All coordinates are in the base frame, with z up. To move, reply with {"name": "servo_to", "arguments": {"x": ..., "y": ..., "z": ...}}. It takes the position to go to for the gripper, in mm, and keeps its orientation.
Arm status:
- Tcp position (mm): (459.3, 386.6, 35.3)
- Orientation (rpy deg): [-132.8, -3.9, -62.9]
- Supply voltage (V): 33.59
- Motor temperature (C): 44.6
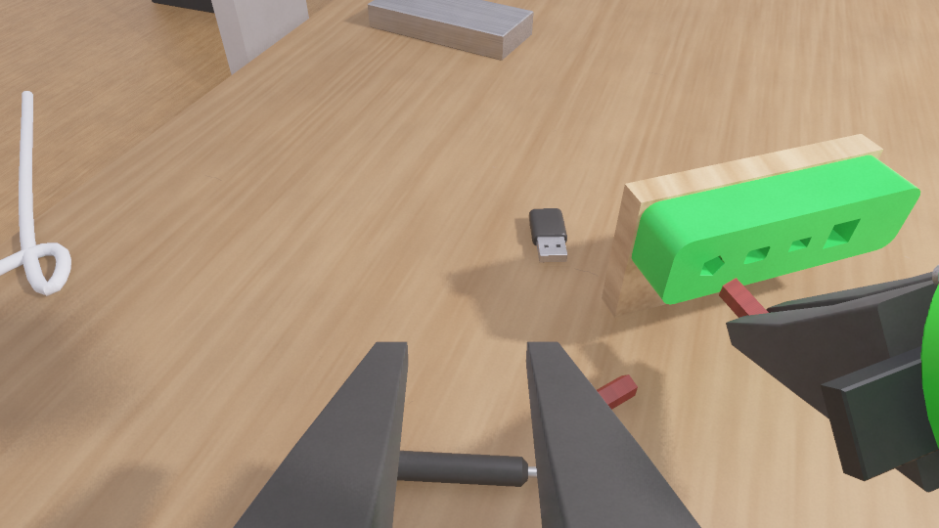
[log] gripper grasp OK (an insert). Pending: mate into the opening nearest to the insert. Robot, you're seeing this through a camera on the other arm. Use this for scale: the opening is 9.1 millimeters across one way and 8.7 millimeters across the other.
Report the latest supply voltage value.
33.59 V
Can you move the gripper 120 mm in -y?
{"name": "servo_to", "arguments": {"x": 459.3, "y": 266.6, "z": 35.3}}
